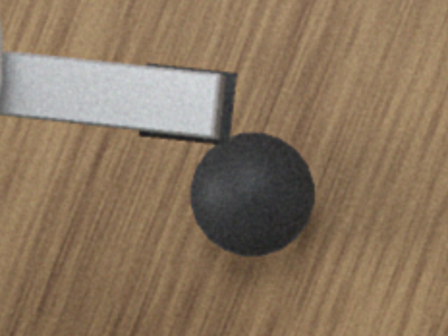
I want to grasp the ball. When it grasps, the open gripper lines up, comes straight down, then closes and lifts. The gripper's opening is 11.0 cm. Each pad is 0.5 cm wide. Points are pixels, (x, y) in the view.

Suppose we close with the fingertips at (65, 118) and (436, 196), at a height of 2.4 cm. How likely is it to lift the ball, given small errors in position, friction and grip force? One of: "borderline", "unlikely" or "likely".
borderline
